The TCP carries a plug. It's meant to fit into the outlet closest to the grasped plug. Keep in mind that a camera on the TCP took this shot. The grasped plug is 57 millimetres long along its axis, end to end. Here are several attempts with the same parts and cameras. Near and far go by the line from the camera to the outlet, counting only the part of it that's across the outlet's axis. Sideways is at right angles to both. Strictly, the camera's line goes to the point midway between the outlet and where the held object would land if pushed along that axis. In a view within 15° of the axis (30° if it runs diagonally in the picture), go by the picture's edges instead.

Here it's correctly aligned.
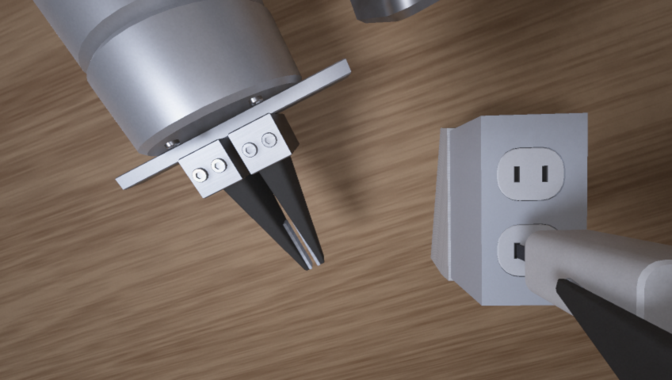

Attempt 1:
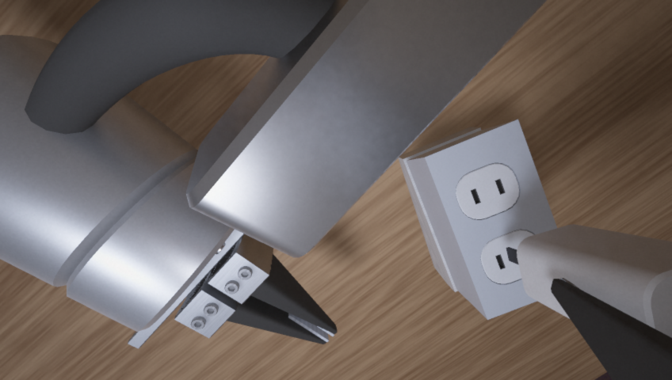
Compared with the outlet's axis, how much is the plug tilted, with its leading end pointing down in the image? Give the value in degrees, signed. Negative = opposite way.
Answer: 3.4
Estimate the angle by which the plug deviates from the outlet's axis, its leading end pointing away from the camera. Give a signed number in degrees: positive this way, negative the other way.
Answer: -4.1
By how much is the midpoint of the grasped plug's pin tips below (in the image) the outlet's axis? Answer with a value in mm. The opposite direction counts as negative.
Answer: -5
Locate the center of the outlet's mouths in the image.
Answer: (512, 257)
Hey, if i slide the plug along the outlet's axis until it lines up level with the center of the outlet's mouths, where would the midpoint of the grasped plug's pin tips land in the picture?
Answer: (508, 244)
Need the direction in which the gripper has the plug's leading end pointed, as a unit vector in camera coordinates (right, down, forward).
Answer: [-0.08, -0.04, 1.00]

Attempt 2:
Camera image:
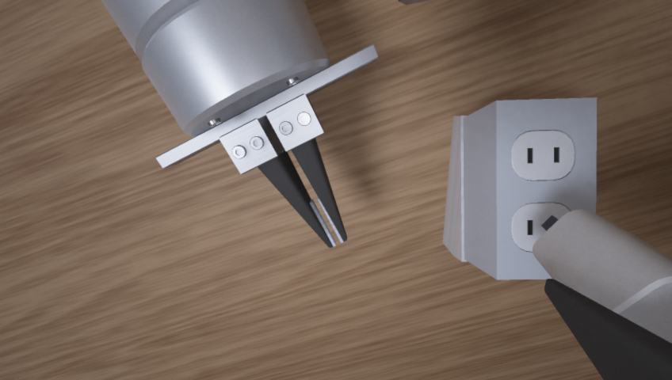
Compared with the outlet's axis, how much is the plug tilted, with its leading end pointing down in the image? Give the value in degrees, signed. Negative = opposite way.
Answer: -20.1
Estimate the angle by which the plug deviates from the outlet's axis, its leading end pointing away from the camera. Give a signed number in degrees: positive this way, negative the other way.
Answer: 9.5
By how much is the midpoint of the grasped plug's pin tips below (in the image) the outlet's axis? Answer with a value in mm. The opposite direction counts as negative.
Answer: -1
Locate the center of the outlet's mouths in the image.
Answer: (543, 227)
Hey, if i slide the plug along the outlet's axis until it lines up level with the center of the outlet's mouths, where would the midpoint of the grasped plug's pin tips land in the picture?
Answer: (540, 223)
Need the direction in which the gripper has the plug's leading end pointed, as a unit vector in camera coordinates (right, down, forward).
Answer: [0.25, -0.33, 0.91]

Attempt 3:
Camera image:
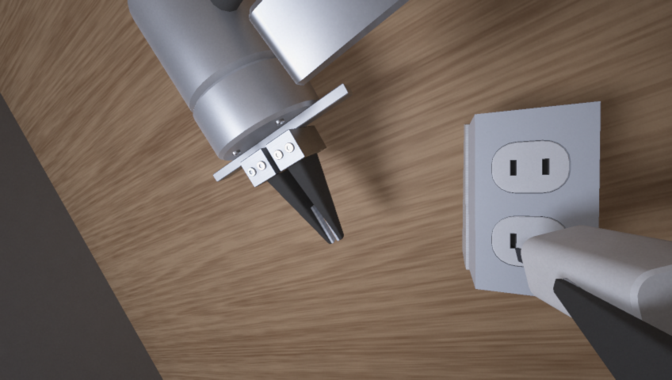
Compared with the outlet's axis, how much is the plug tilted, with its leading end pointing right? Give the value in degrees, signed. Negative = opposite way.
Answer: -20.6
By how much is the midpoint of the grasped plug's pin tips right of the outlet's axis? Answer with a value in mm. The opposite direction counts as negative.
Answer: 0
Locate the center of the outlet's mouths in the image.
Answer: (528, 241)
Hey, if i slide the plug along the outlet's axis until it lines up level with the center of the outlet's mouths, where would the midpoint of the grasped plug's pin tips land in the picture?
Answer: (528, 248)
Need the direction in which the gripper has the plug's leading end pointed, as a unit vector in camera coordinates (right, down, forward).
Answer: [0.03, -0.03, 1.00]

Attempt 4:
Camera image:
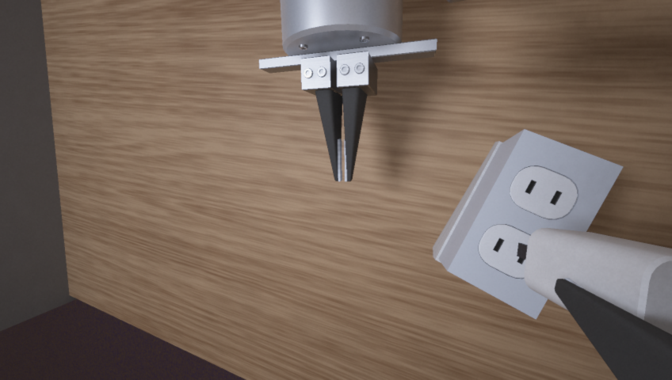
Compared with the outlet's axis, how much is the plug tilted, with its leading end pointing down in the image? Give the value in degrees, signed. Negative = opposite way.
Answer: -0.9
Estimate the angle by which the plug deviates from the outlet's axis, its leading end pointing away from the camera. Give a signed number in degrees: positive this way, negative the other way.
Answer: -13.4
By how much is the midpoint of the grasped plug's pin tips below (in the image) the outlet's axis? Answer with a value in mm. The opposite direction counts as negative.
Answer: -4
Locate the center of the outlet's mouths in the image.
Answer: (510, 250)
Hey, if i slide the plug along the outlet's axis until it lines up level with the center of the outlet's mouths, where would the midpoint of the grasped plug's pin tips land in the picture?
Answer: (514, 244)
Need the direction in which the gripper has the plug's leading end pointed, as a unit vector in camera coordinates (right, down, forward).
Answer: [0.03, -0.03, 1.00]
